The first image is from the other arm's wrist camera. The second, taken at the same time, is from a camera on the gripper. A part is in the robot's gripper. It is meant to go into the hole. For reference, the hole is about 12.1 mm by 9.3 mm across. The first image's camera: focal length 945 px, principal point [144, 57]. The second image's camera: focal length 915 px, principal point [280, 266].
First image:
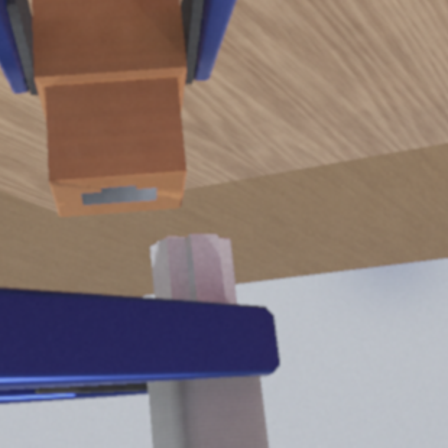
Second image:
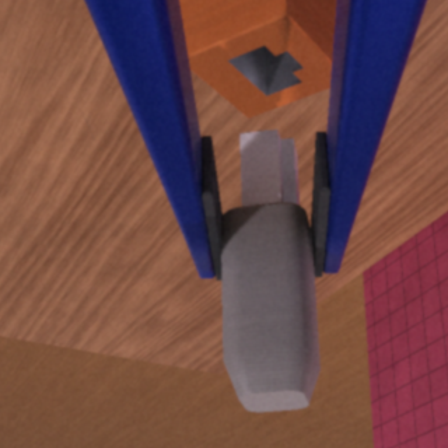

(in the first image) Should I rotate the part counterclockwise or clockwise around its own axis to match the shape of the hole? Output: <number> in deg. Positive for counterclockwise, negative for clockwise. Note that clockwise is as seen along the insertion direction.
23
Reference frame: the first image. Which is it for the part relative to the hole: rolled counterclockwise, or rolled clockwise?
Clockwise
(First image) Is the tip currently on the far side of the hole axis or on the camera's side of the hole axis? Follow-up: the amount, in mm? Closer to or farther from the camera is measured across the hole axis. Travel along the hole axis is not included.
Far side, 7.9 mm
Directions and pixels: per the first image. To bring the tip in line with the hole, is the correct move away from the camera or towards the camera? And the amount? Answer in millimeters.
Towards, 7.9 mm
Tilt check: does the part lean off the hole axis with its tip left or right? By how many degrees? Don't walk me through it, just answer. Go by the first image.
0 degrees
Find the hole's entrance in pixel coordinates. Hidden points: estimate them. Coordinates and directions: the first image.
[119, 196]
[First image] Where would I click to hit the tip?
[189, 241]
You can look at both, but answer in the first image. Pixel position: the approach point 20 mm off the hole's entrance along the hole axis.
[128, 323]
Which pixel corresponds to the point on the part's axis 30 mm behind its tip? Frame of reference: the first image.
[208, 434]
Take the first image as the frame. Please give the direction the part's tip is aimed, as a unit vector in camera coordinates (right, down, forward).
[-0.08, -0.91, 0.41]
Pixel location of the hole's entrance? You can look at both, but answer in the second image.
[265, 71]
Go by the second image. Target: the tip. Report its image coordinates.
[264, 147]
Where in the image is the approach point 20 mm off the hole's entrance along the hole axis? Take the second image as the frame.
[270, 176]
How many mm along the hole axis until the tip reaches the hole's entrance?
6.4 mm
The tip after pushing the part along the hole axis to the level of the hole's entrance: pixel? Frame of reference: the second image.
[263, 116]
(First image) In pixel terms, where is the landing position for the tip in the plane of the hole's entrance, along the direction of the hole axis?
[186, 204]
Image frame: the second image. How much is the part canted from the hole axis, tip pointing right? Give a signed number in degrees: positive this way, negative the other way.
0
